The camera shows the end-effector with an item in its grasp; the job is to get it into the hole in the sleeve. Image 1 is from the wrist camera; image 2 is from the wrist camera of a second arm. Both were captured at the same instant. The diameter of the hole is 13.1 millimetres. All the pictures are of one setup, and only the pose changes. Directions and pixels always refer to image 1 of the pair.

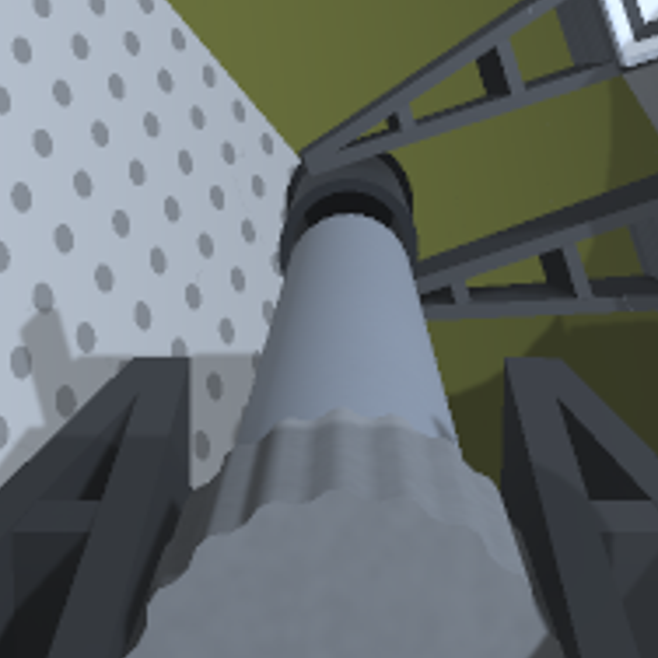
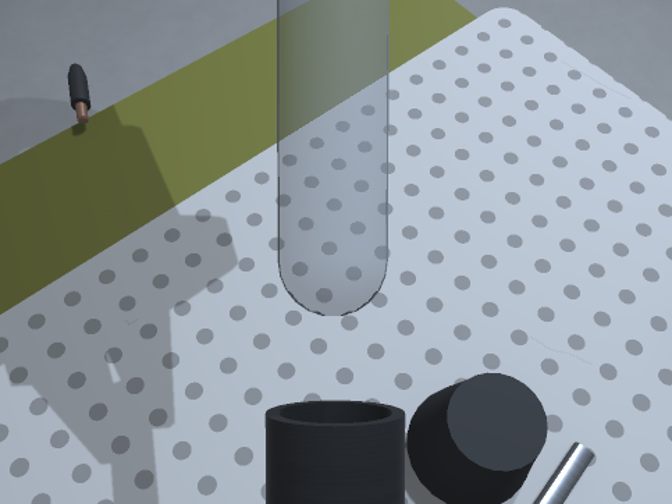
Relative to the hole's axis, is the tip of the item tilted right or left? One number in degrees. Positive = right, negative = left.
0
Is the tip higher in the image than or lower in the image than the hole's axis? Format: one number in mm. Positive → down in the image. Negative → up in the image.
0
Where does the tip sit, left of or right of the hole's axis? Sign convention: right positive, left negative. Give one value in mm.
0

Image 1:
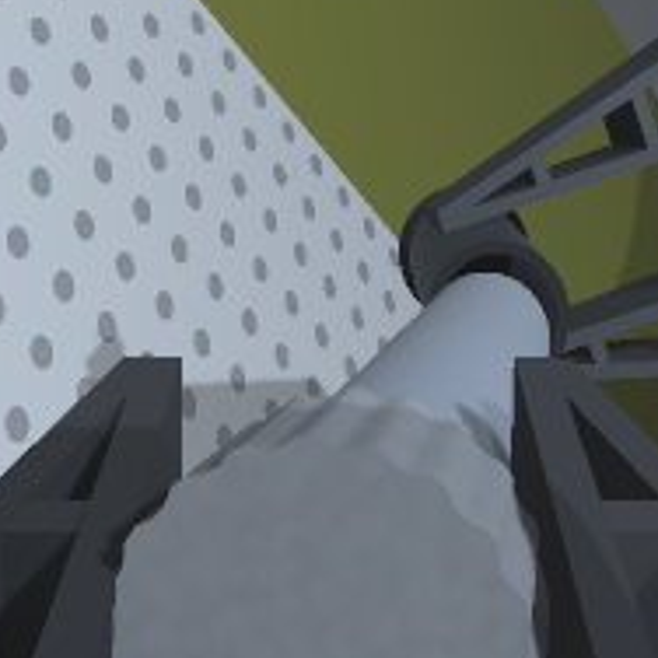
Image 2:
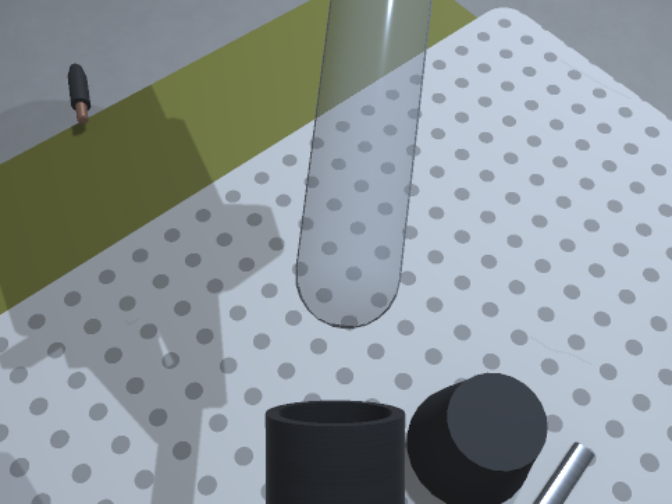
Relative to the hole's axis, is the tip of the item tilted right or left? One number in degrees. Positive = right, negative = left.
9
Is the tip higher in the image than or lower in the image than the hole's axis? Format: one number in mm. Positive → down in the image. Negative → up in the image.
0
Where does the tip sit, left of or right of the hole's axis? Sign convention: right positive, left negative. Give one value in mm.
-2

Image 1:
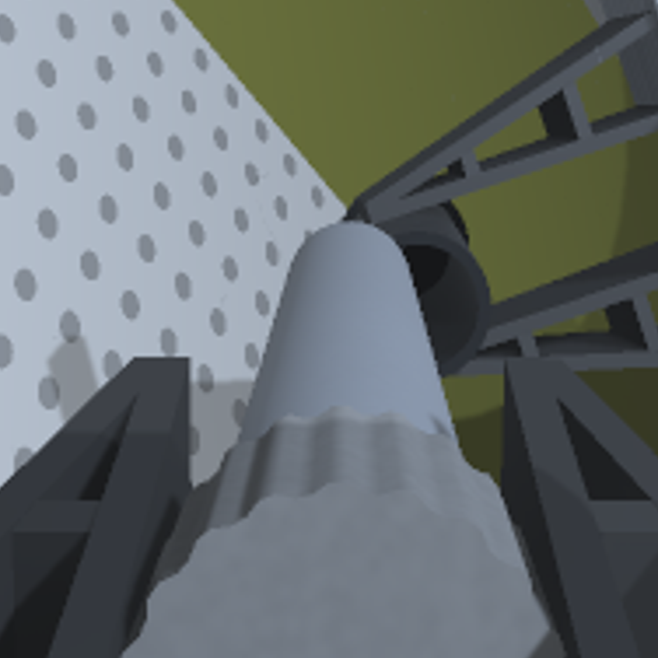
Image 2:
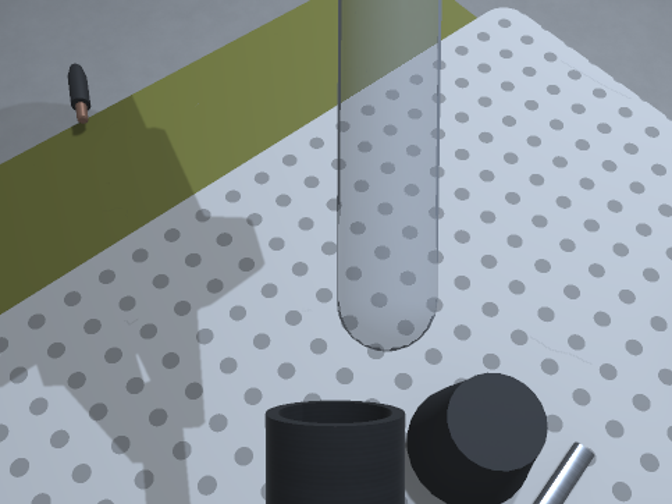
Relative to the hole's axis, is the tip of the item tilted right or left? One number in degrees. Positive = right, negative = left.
0
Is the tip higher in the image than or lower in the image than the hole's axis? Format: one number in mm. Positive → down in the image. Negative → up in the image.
-4
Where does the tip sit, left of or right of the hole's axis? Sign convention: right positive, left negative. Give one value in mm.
-8

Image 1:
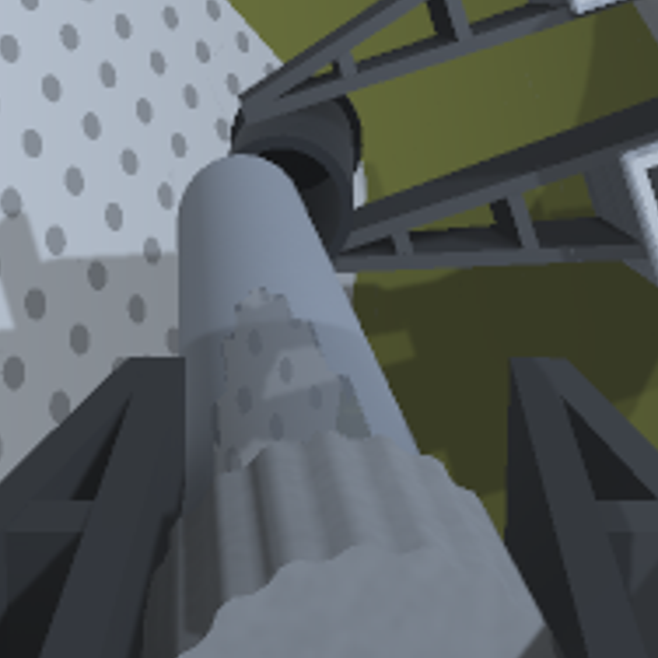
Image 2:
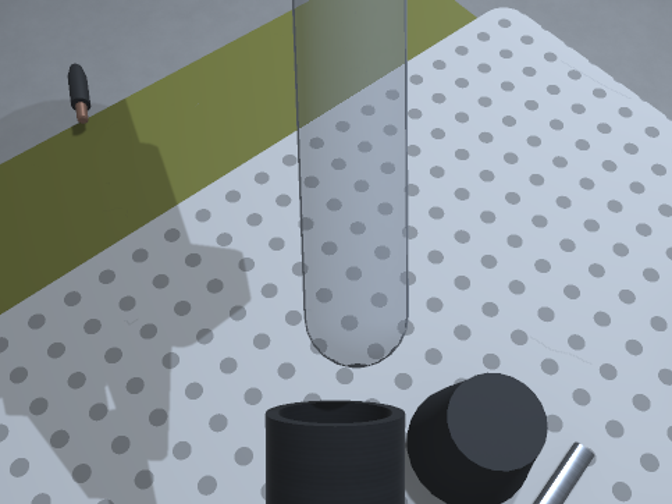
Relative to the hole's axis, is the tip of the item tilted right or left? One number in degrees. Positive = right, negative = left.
-7
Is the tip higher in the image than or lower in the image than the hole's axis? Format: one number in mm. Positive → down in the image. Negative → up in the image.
-1
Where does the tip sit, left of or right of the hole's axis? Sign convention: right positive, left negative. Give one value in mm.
-4

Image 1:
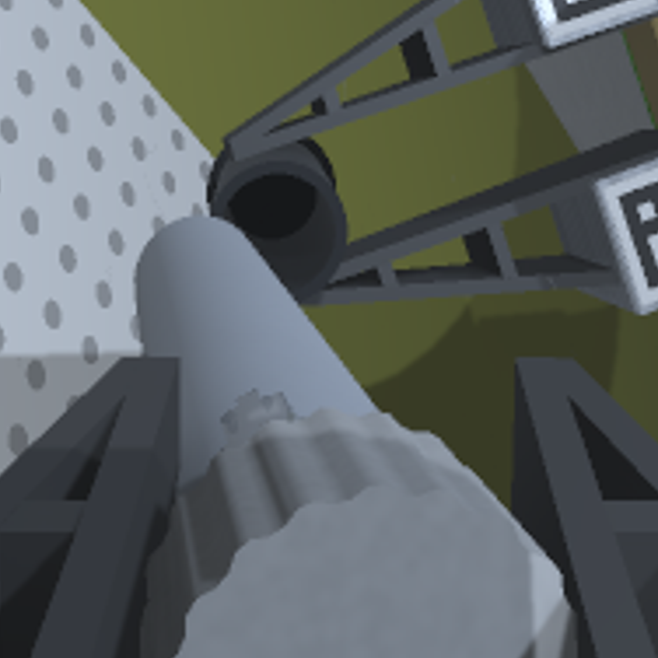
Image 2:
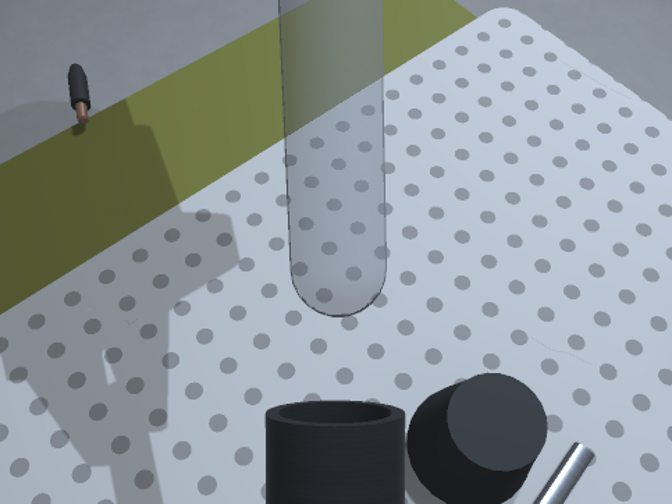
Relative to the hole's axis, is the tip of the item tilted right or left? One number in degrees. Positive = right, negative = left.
-6
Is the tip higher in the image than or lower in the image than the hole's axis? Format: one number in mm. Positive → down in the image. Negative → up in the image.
2
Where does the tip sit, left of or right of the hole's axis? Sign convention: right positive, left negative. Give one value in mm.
-9

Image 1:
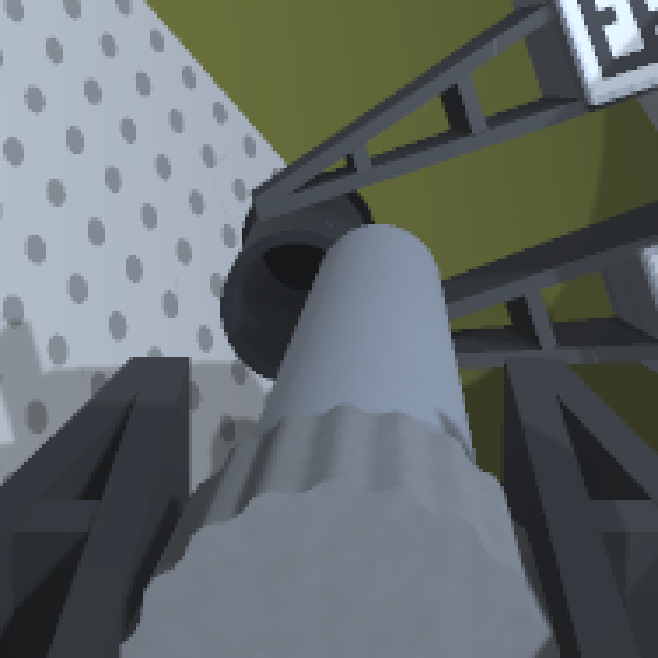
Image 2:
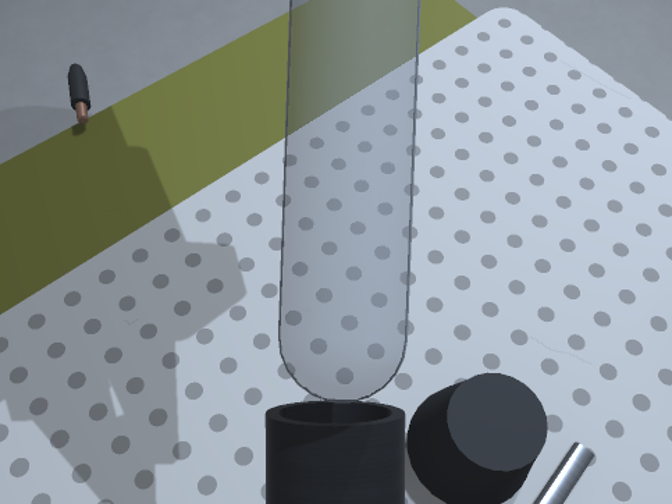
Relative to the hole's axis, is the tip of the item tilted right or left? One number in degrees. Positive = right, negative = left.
2
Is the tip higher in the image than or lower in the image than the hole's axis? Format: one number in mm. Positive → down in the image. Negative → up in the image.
-3
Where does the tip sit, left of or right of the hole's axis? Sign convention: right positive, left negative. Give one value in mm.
9
